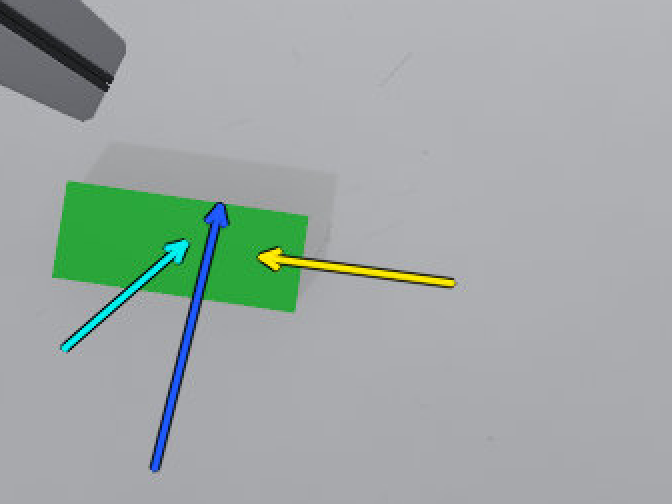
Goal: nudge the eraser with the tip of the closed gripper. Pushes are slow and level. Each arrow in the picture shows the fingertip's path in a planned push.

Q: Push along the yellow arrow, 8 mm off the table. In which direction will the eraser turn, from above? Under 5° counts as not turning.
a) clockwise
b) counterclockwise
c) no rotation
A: c
